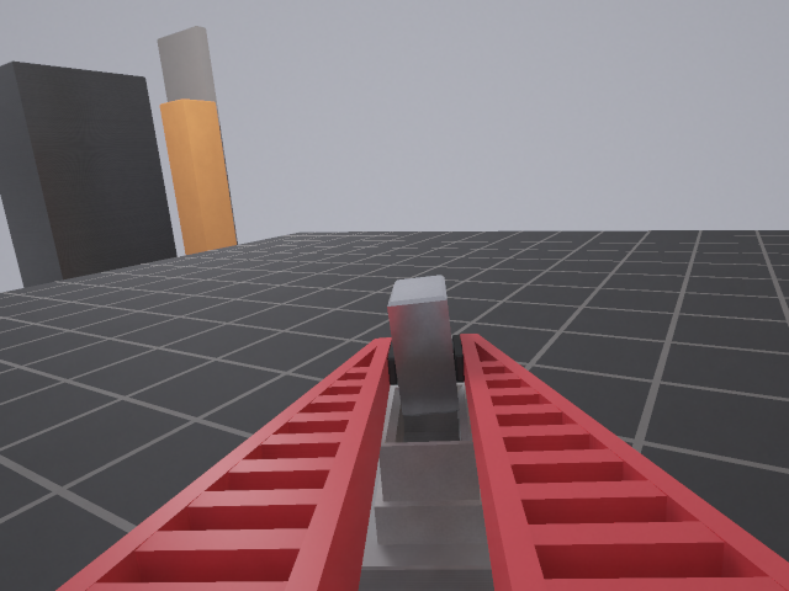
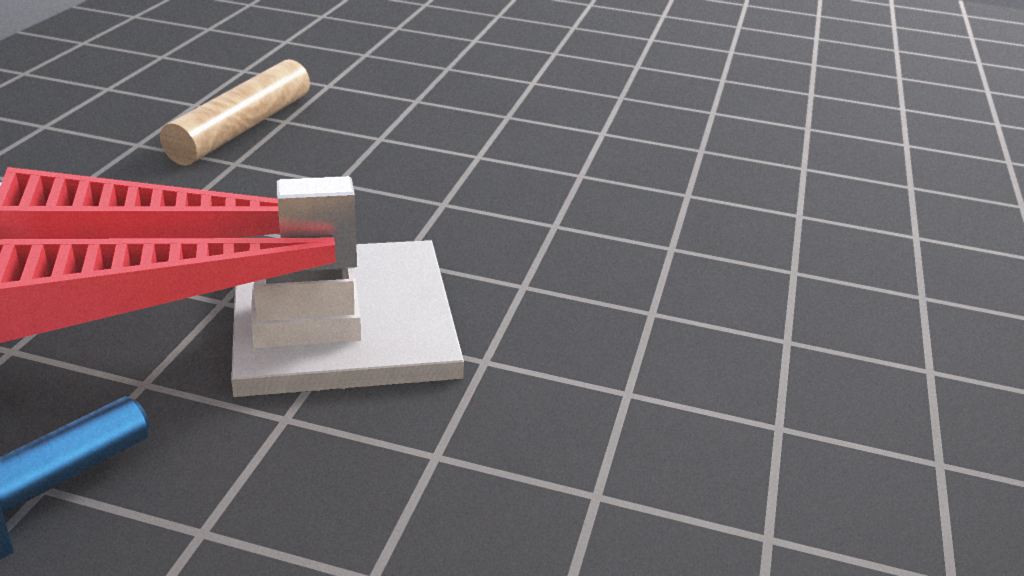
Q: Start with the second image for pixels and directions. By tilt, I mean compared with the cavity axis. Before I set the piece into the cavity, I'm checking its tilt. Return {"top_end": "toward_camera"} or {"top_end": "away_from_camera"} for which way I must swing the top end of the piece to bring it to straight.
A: {"top_end": "toward_camera"}
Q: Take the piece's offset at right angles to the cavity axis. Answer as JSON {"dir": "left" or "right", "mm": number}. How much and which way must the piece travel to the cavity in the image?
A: {"dir": "left", "mm": 6}
